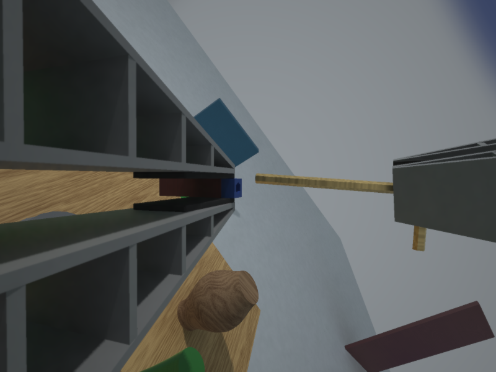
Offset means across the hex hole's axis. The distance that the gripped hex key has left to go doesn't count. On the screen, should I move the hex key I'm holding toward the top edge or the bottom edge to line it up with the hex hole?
bottom
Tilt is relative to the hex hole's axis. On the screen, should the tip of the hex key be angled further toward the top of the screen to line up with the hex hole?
No
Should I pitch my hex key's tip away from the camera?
Yes.
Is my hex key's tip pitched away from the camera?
No.
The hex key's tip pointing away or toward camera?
toward
